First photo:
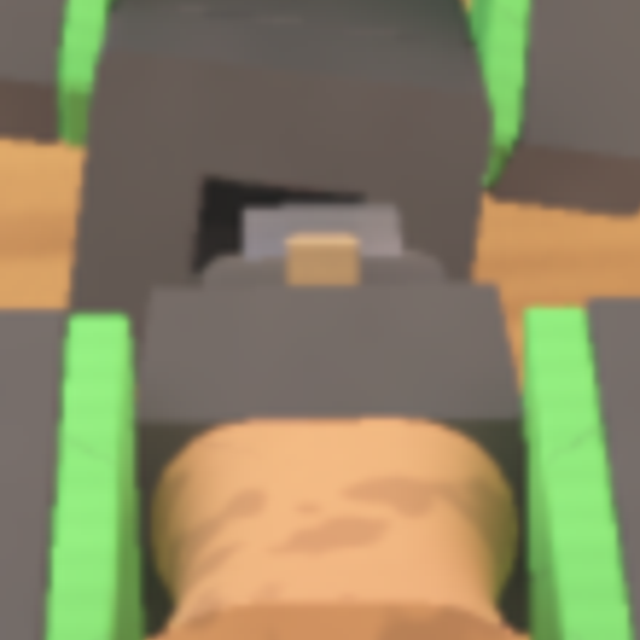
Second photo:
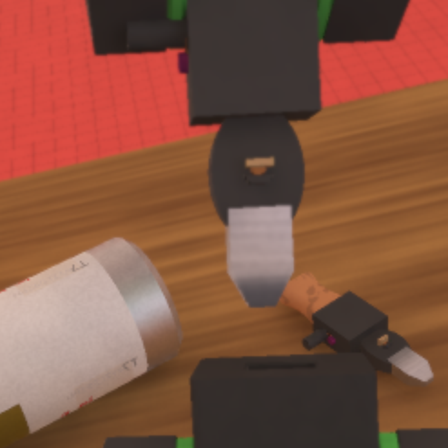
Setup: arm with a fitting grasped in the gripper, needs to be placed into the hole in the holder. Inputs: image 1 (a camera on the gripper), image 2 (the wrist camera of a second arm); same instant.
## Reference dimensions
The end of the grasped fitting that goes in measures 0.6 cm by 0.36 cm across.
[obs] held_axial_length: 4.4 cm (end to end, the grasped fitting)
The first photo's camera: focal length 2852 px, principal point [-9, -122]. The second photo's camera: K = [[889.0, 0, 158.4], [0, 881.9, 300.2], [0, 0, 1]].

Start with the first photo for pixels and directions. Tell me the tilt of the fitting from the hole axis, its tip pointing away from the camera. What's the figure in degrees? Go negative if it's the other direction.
0
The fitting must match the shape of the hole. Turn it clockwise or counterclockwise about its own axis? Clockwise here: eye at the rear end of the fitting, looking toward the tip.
clockwise
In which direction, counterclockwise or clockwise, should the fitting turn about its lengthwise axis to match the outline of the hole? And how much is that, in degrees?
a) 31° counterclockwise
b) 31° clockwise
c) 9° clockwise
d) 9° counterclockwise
c
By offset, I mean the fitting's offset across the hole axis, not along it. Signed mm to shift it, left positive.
2.0 mm
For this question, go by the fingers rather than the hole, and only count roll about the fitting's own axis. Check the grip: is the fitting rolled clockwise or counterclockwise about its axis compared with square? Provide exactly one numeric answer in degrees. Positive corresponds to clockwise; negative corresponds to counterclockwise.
0
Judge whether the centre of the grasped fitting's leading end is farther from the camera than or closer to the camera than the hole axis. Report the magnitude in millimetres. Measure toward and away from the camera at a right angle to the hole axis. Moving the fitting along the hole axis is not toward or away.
closer, 2.5 mm
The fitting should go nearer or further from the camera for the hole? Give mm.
Further, 2.5 mm.
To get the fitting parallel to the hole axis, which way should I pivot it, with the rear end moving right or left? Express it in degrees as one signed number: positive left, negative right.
0
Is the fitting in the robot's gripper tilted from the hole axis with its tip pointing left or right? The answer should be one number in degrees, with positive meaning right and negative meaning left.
0
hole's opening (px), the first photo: [275, 237]
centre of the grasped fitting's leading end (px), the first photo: [321, 224]
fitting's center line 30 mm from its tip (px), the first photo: [331, 517]
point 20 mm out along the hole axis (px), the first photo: [272, 403]
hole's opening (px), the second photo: [281, 365]
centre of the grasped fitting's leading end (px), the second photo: [261, 306]
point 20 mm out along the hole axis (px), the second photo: [271, 167]
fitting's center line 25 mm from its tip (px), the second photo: [249, 48]
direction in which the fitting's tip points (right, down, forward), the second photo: [0.06, 1.00, 0.07]
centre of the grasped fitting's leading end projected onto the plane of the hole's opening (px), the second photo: [264, 369]
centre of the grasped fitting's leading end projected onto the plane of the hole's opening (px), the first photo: [319, 181]
